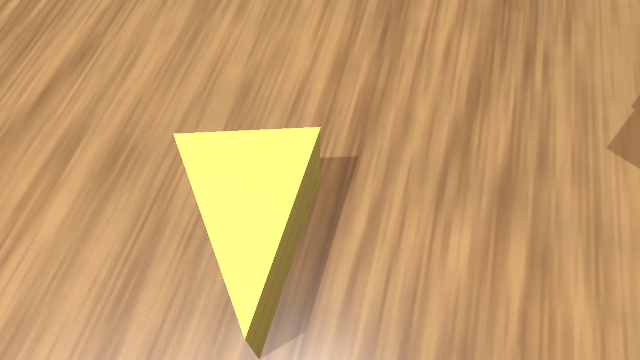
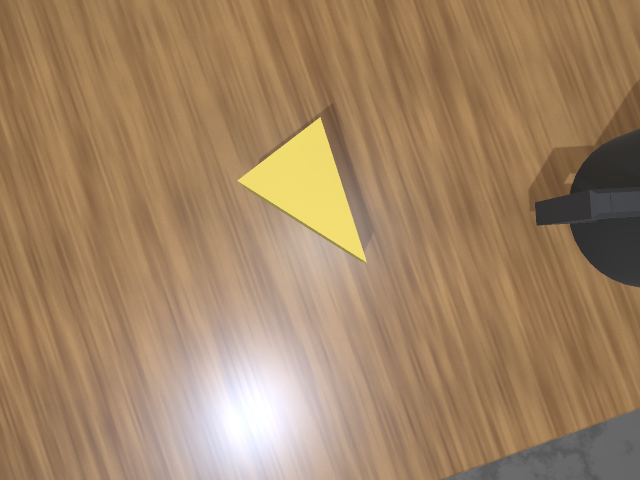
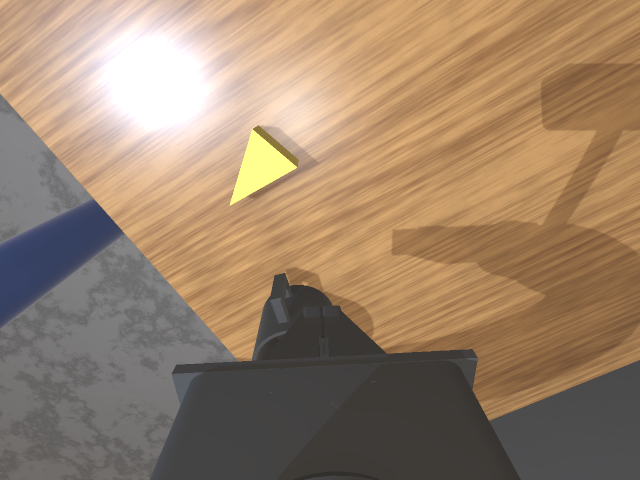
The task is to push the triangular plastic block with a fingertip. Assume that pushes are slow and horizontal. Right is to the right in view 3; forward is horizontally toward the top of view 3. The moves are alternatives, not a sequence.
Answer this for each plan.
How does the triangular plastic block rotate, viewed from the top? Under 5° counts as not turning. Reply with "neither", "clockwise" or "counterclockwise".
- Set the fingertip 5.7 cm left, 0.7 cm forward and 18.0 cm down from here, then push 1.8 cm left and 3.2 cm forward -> clockwise
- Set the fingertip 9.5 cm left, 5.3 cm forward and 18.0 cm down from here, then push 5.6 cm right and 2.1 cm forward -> clockwise
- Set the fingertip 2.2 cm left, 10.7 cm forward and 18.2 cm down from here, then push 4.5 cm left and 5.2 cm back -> counterclockwise
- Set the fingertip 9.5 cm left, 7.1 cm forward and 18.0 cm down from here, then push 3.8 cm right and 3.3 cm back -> counterclockwise
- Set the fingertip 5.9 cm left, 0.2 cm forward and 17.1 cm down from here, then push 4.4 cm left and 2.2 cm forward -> clockwise
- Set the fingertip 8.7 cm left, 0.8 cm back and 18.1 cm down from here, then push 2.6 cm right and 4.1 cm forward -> clockwise
